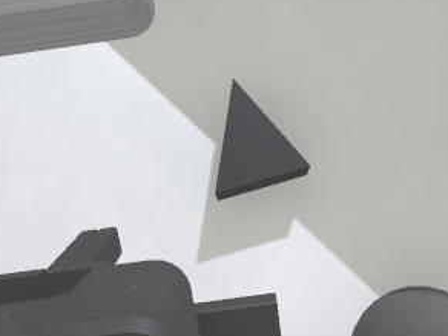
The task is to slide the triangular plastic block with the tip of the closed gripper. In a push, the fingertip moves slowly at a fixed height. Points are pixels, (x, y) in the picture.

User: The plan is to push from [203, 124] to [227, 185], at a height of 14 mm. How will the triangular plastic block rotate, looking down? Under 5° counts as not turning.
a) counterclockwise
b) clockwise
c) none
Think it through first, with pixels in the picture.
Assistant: In the picture, it goes mostly down.
The center of mass is at [253, 151].
The push's line passes left of the center of mass.
Pushing down, left of the center of mass, turns it counterclockwise.
Answer: a
